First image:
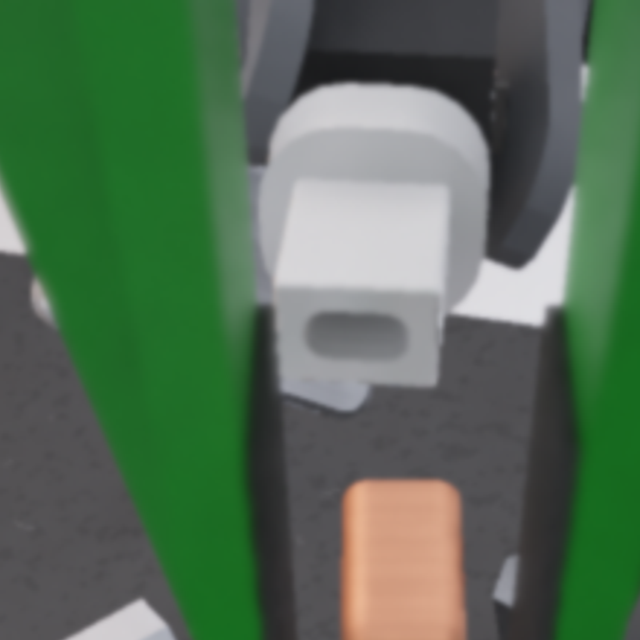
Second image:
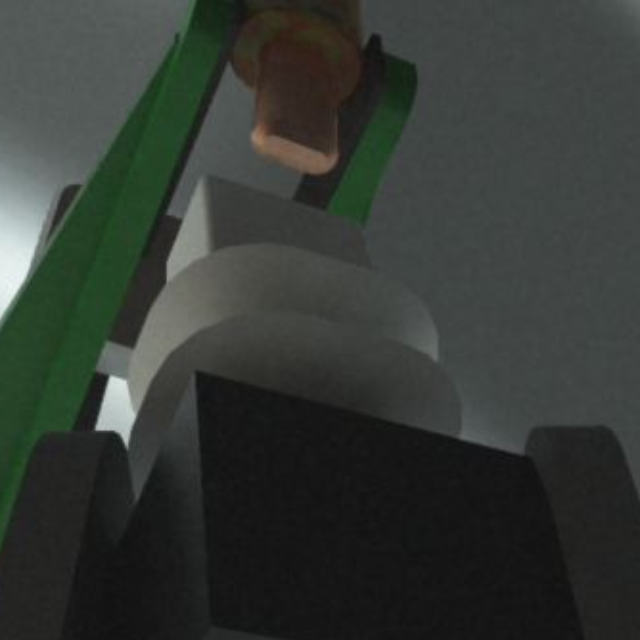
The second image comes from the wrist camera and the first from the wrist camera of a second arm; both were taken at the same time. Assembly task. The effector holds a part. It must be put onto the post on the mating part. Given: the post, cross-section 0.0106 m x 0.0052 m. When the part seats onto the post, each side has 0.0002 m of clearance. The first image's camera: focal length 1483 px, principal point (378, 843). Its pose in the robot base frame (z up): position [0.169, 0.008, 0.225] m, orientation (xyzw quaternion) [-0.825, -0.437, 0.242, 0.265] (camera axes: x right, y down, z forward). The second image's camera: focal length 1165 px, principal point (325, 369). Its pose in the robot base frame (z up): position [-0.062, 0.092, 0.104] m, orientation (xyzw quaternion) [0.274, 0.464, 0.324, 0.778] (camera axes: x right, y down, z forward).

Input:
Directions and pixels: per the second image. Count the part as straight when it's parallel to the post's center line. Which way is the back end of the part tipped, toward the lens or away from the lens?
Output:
Toward the lens

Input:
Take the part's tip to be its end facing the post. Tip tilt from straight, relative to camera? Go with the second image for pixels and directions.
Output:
5° away from the camera.

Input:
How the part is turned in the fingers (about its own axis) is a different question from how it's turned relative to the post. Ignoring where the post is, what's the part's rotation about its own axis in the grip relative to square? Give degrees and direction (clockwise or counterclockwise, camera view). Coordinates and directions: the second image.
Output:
24° clockwise

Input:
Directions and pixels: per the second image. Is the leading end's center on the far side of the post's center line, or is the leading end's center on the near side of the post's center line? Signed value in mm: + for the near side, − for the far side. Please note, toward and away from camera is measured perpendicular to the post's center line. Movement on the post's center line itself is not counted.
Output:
5

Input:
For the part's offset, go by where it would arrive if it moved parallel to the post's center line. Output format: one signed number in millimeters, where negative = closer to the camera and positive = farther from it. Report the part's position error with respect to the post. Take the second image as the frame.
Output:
-5

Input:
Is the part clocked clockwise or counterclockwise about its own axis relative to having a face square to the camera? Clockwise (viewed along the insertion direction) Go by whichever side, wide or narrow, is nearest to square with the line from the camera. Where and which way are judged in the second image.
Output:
Clockwise

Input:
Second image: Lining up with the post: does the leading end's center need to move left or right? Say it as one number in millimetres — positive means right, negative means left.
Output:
3

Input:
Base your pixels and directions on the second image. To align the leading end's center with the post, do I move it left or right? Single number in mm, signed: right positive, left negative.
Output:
3

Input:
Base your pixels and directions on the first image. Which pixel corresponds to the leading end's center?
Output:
(356, 337)

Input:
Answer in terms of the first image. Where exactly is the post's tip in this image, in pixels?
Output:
(401, 491)

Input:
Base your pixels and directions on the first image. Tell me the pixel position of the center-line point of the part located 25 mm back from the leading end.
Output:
(375, 210)

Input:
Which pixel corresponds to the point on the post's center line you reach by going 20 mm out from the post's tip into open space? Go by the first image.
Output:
(400, 343)

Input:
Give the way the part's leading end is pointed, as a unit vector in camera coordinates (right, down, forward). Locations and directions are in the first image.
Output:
[-0.07, 0.78, -0.62]

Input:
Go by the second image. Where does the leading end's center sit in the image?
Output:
(264, 245)

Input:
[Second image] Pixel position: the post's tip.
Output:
(294, 153)

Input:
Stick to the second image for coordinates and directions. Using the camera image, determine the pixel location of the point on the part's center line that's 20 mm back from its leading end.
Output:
(283, 367)

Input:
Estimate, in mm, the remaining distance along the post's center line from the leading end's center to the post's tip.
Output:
25 mm

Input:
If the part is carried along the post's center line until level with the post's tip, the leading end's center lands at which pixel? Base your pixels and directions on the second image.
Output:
(270, 116)

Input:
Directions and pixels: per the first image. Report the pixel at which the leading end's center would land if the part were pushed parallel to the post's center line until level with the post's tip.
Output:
(354, 517)

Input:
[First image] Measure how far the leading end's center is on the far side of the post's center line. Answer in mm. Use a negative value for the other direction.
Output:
3
